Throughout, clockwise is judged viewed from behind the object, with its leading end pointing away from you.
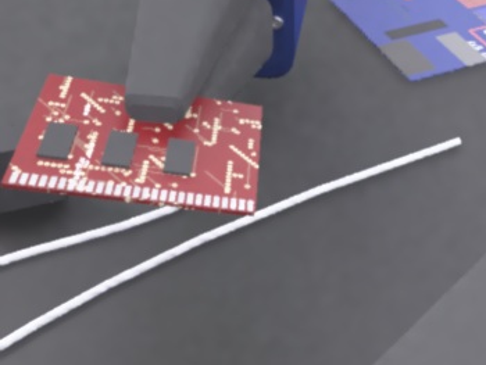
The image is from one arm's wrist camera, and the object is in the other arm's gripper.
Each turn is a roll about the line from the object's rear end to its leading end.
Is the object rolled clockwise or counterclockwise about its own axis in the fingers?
counterclockwise
